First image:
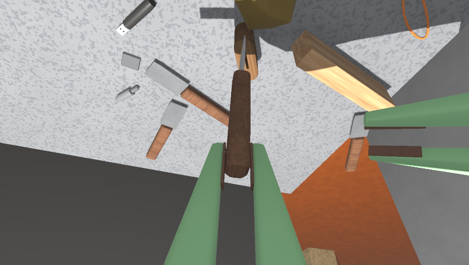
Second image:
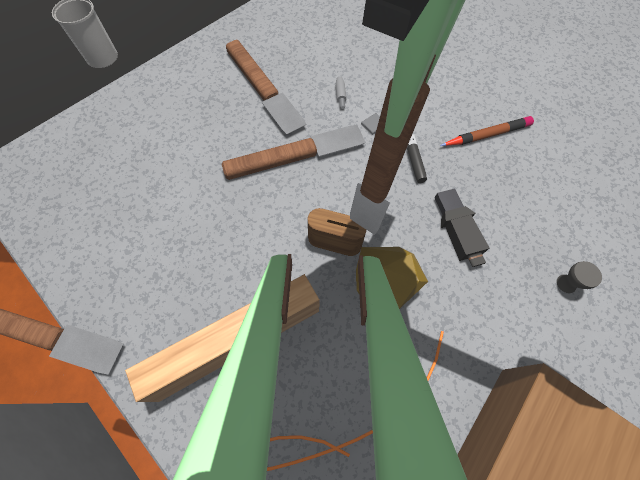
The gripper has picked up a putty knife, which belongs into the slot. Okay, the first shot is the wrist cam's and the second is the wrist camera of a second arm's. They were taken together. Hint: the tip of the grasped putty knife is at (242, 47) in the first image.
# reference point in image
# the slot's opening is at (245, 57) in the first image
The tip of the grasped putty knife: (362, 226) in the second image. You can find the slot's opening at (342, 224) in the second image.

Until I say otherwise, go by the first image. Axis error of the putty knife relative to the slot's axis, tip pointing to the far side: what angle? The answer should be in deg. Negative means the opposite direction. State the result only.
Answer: 1.3
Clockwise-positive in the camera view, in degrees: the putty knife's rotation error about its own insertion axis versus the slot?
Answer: 20.2°
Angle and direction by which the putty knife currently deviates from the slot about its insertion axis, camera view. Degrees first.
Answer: 20.2° clockwise
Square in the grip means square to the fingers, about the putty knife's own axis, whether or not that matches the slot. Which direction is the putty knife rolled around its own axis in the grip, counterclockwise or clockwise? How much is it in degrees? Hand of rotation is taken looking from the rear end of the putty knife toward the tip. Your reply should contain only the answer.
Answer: clockwise, 8.4 deg
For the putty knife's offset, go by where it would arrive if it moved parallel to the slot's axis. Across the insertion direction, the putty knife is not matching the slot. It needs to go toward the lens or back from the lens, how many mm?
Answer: Back from the lens, 15 mm.
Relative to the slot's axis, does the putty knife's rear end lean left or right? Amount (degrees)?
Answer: left, 1.5 deg
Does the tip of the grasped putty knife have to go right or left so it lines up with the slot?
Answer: right
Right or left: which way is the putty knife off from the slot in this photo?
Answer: It's off to the left.
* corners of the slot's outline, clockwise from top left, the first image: (242, 46), (244, 46), (249, 68), (246, 69)
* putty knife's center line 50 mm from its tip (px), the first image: (241, 78)
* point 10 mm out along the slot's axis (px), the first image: (245, 63)
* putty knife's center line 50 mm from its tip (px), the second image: (373, 192)
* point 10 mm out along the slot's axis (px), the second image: (343, 219)
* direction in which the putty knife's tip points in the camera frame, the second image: [-0.04, 0.41, 0.91]
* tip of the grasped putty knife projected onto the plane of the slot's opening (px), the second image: (361, 229)
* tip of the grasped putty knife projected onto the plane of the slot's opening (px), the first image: (242, 44)
